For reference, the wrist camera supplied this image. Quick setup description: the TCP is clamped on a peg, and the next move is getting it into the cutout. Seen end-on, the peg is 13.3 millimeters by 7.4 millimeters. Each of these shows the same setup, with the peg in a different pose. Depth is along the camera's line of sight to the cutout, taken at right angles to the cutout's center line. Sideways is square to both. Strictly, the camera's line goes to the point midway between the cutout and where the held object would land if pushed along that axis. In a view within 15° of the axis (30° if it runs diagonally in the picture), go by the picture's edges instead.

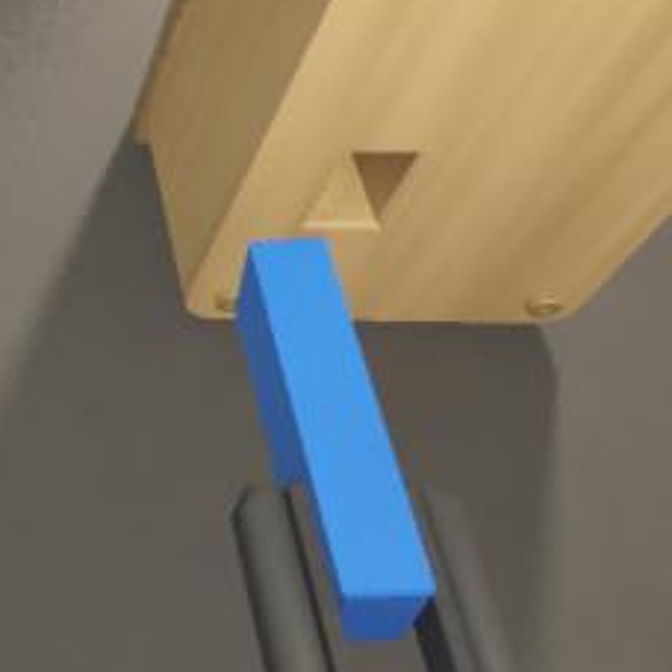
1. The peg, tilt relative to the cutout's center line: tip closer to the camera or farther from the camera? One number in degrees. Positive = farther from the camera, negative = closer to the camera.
0

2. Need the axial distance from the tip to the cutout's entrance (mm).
12

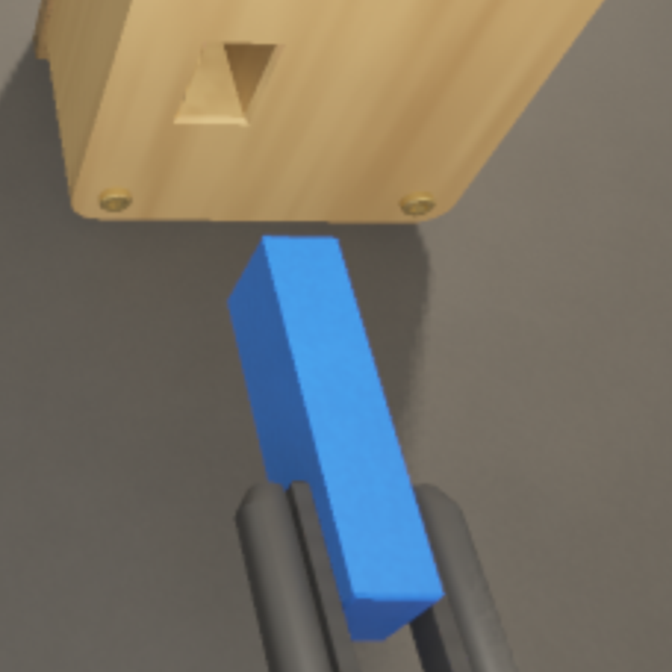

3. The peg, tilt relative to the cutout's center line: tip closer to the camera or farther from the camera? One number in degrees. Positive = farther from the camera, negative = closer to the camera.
-1

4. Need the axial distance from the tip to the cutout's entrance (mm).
24

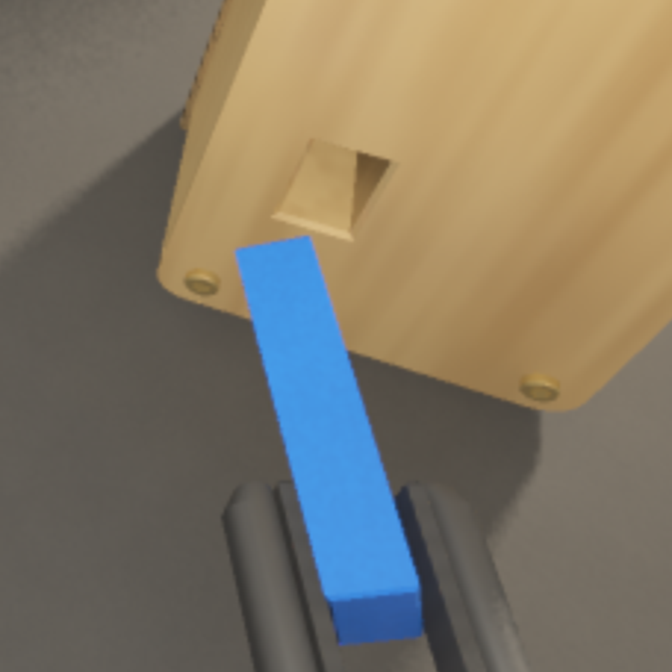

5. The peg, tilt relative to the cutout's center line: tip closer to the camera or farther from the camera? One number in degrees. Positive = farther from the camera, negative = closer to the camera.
-4

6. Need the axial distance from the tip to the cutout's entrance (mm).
13

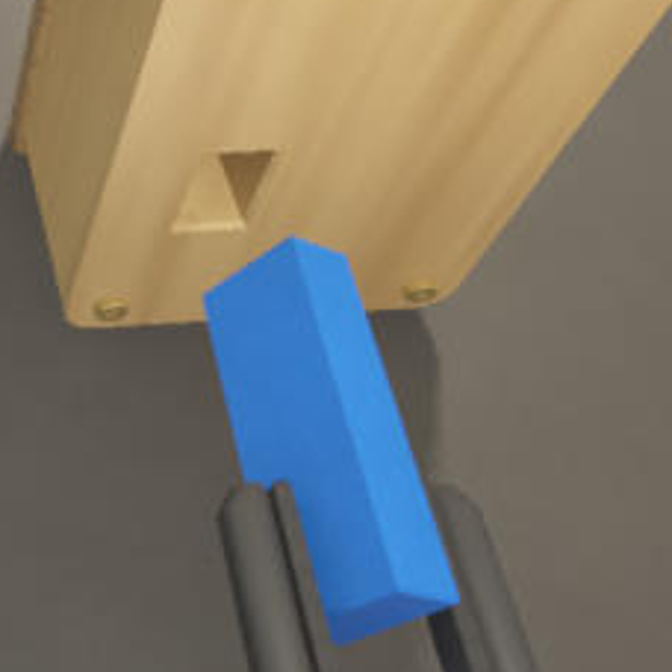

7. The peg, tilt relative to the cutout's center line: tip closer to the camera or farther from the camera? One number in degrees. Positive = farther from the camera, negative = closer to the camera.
2

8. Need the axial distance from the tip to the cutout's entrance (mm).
11

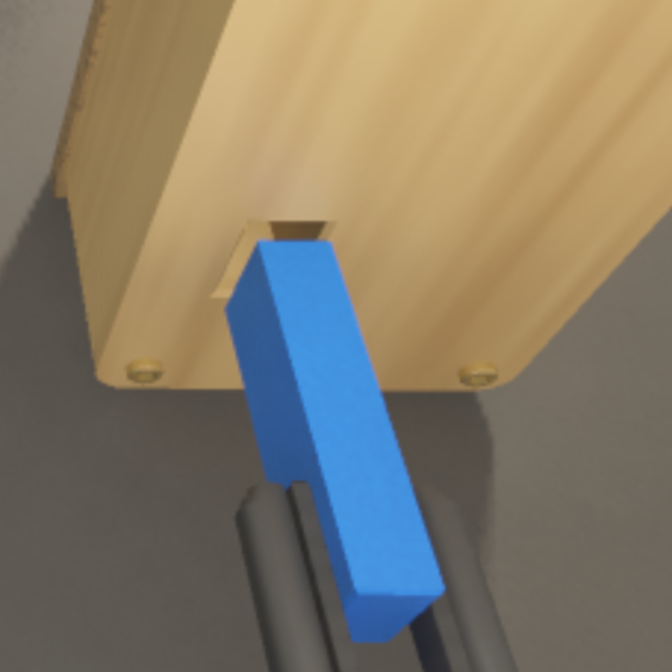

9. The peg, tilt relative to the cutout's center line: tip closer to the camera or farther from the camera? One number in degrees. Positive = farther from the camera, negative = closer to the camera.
0

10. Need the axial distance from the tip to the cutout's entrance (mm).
1

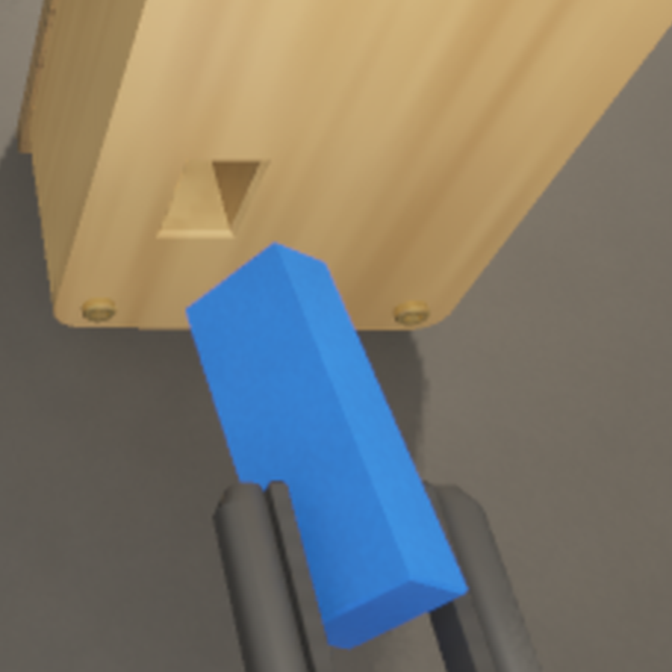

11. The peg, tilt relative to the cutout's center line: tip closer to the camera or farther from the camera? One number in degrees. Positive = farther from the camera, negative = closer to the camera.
3

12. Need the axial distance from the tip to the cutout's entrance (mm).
12

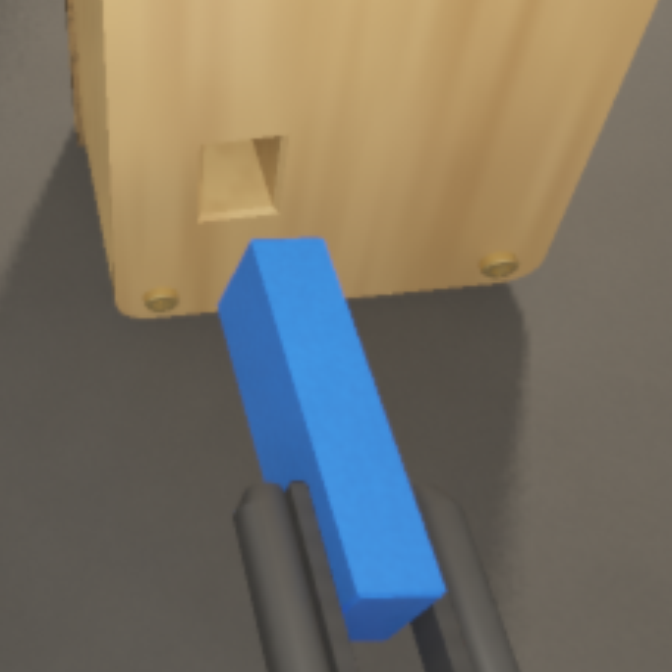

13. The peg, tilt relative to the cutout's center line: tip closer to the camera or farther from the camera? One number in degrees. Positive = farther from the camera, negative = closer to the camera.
-1

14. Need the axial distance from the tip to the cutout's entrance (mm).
11
